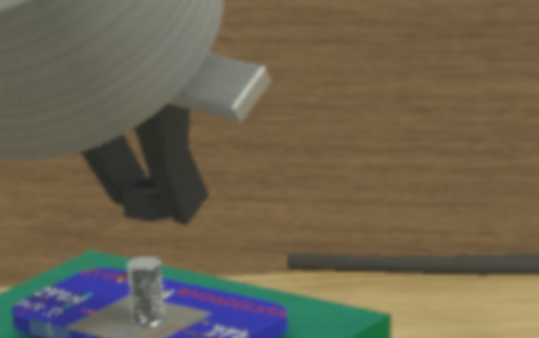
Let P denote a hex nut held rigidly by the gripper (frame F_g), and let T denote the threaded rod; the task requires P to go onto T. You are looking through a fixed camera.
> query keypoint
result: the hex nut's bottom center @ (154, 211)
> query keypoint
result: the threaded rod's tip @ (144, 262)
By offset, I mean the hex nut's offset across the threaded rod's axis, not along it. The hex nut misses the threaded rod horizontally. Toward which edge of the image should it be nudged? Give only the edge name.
left

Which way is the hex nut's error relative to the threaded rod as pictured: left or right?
Right
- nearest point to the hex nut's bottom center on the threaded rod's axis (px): (140, 214)
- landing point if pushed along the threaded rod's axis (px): (157, 260)
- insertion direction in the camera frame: [0.07, 0.91, 0.41]
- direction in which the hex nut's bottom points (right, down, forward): [0.07, 0.91, 0.41]
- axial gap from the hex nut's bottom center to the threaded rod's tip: 0.0146 m

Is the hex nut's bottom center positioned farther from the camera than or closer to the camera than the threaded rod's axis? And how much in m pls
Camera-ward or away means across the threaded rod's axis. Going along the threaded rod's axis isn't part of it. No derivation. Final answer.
farther, 0.0012 m
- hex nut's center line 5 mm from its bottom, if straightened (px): (153, 195)
